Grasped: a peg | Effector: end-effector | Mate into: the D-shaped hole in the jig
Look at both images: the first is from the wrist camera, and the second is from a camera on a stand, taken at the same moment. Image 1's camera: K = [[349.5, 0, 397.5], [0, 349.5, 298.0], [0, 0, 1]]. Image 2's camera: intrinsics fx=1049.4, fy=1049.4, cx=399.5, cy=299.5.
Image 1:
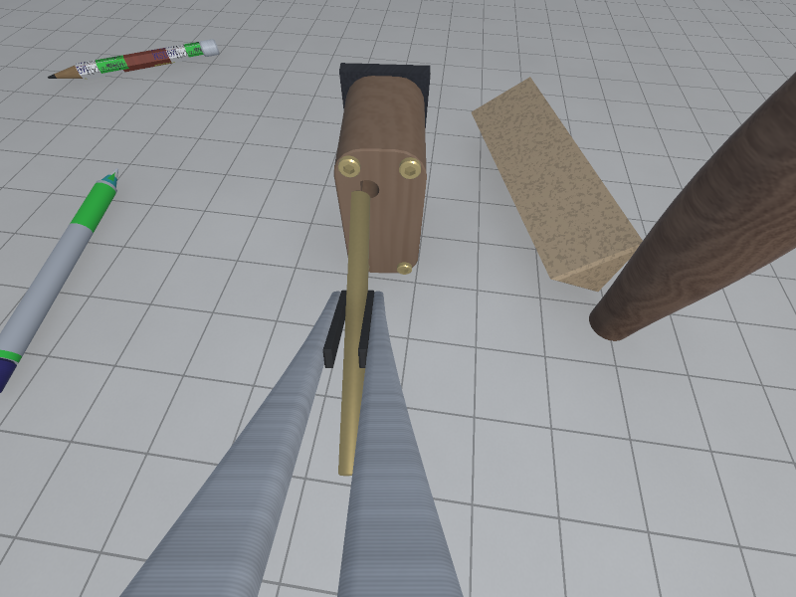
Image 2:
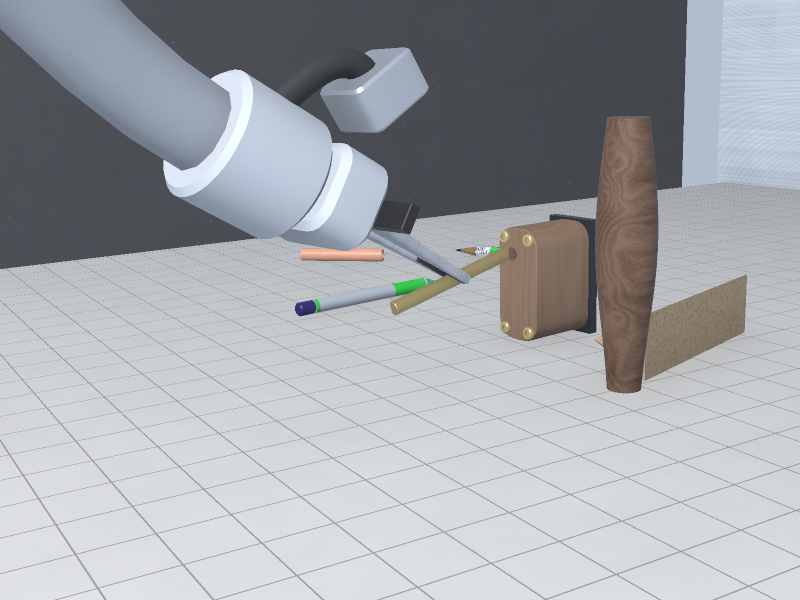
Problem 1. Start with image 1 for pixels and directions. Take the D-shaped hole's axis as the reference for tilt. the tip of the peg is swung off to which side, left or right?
left
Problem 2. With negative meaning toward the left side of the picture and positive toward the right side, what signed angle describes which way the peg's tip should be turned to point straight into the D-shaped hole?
+3°
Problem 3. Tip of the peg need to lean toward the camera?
No
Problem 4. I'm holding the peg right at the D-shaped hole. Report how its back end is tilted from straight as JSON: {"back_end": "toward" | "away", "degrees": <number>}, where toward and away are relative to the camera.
{"back_end": "away", "degrees": 12}
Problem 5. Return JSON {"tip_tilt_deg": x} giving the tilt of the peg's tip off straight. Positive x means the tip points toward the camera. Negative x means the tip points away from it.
{"tip_tilt_deg": 12}
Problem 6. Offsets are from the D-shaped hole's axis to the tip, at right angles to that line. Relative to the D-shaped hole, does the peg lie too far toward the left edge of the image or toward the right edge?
It lies too far toward the left edge.
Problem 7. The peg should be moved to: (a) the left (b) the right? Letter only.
b
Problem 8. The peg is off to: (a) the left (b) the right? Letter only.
a
